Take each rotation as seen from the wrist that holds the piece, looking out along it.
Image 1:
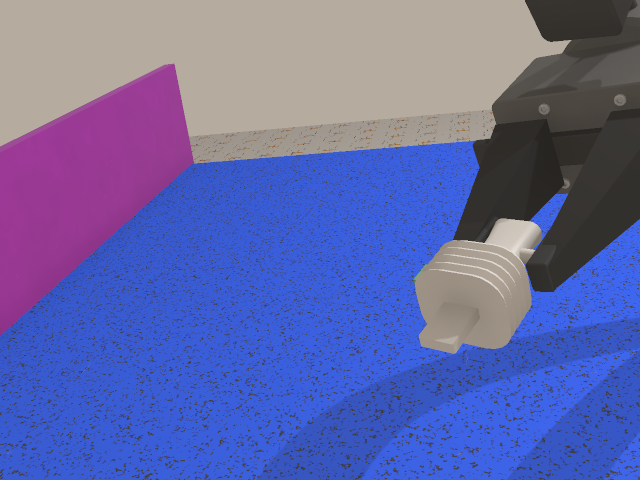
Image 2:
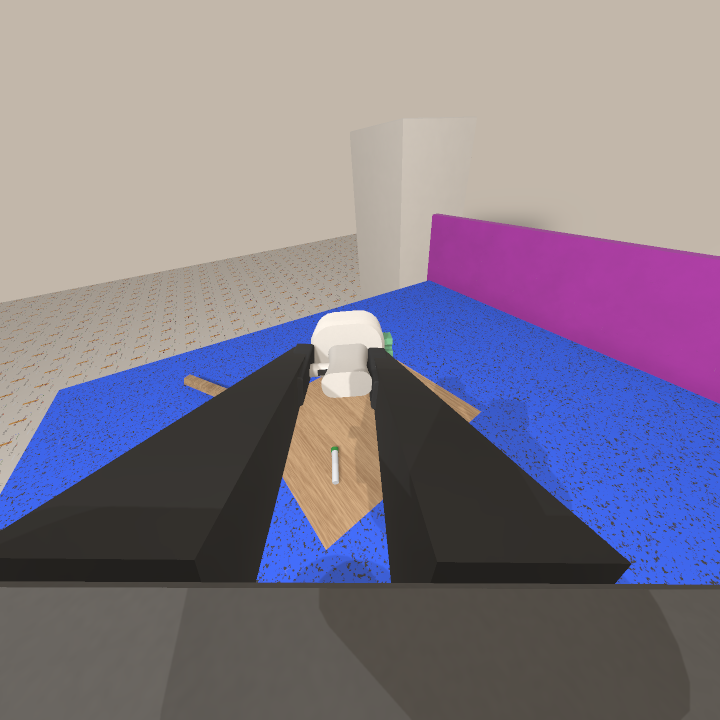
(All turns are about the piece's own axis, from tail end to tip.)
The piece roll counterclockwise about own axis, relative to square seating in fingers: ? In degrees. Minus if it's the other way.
+8.4

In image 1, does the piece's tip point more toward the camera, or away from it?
toward

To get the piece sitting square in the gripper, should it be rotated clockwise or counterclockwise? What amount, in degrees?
8.4° clockwise
